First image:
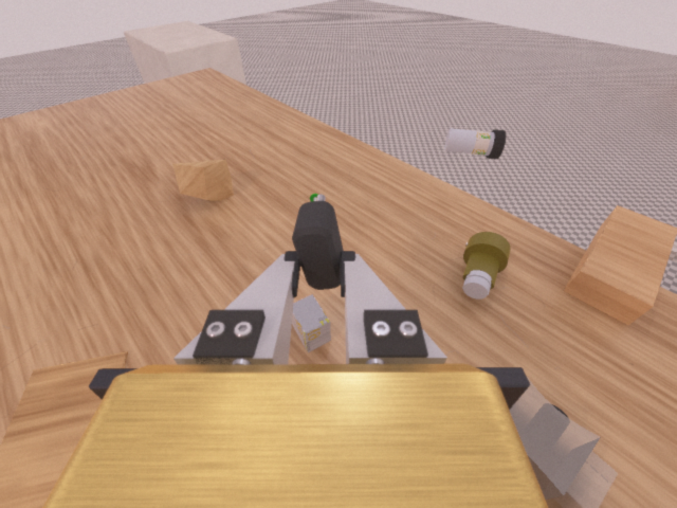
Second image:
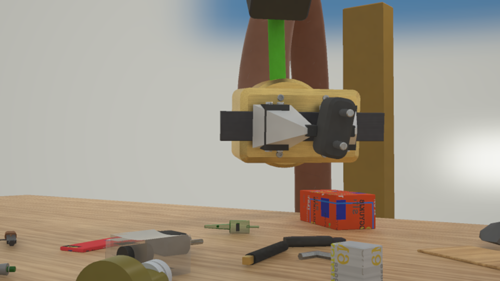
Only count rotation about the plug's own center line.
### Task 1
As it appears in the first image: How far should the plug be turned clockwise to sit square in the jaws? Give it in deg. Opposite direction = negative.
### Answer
10

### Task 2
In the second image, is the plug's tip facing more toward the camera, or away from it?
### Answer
Toward

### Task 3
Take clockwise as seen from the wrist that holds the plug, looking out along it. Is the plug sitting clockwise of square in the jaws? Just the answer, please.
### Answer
No
